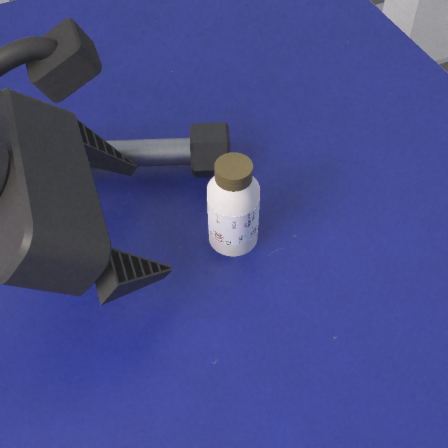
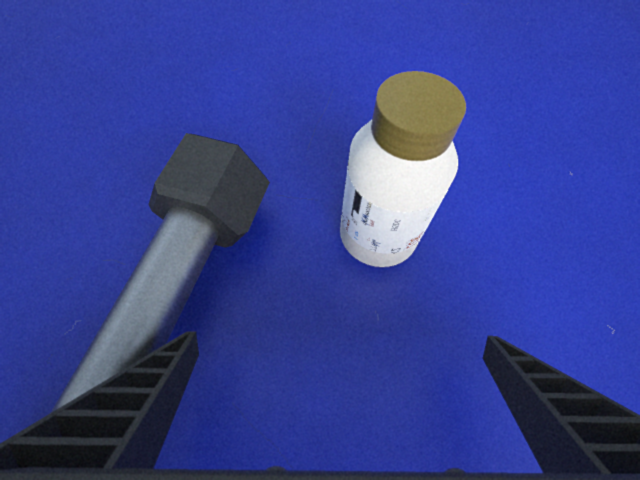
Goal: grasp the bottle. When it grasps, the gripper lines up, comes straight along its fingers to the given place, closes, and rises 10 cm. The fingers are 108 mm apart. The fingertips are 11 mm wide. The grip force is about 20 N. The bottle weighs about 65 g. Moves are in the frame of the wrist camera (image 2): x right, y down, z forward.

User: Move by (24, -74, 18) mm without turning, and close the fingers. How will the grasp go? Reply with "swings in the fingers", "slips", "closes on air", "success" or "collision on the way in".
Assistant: success

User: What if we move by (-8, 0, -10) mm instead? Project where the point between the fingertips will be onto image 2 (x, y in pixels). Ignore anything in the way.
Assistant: (319, 354)

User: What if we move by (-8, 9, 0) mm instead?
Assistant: (321, 369)

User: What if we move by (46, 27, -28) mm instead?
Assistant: (502, 463)

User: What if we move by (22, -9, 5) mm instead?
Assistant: (397, 317)

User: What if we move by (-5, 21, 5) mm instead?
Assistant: (328, 394)

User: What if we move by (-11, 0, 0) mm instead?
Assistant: (311, 345)
